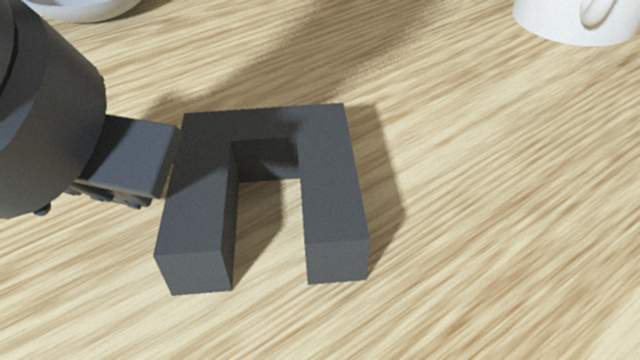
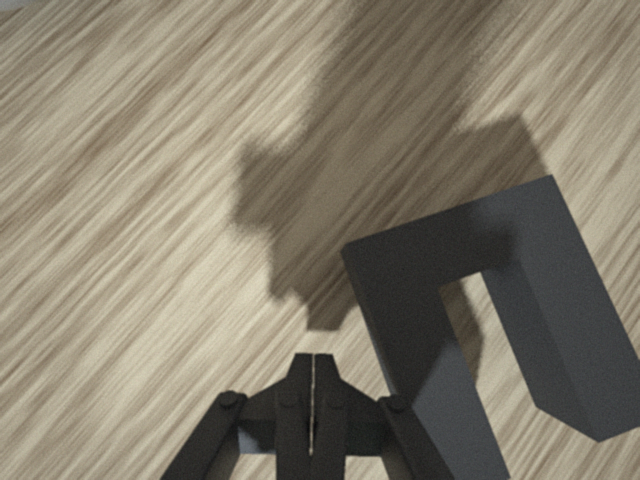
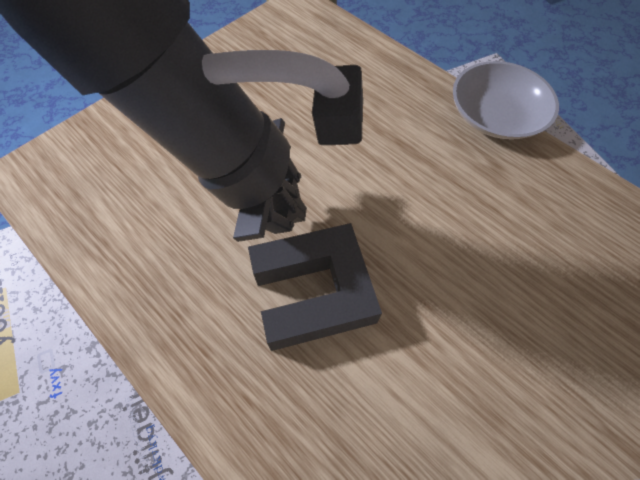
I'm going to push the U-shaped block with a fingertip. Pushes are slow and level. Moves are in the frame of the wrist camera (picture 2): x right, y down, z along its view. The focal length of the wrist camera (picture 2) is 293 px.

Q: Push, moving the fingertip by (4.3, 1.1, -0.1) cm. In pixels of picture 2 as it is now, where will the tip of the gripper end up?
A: (445, 404)

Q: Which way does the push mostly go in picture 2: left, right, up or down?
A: right

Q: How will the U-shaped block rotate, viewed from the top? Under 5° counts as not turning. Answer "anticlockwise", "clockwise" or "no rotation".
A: anticlockwise

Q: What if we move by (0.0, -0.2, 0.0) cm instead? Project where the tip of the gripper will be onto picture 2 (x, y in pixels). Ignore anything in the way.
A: (313, 363)

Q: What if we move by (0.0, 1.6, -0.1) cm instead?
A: (312, 418)
